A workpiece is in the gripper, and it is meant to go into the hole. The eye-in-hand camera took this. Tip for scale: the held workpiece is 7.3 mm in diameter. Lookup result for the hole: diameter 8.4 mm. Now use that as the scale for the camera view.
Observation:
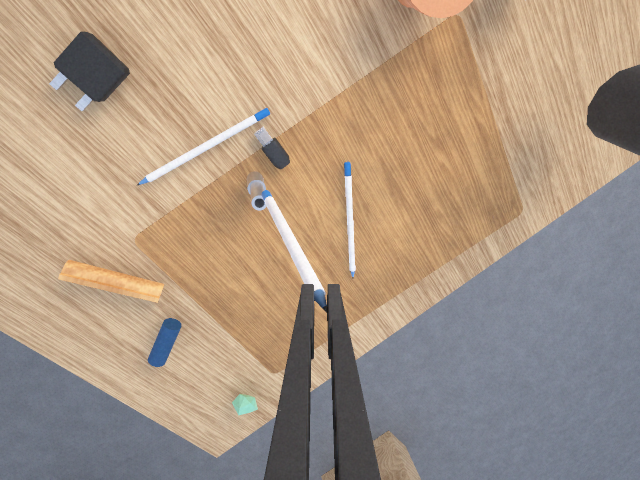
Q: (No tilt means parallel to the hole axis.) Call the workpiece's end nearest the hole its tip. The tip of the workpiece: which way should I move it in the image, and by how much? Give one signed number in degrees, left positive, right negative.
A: -5°
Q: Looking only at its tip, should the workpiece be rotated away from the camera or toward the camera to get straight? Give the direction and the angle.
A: Away from the camera, 6°
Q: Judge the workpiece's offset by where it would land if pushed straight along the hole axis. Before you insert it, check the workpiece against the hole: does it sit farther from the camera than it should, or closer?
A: Closer
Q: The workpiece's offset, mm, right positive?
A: 7 mm
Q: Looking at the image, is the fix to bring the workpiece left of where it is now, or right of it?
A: The fix is to bring it left.
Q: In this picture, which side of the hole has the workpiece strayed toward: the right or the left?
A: It has strayed toward the right.
